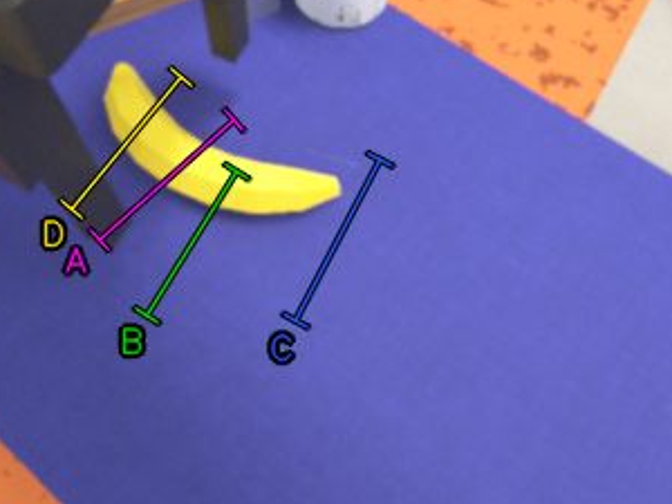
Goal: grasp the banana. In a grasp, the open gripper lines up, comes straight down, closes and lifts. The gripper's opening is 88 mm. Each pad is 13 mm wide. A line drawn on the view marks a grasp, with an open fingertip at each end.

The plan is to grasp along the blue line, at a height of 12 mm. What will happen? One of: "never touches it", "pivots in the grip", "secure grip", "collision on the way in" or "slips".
never touches it
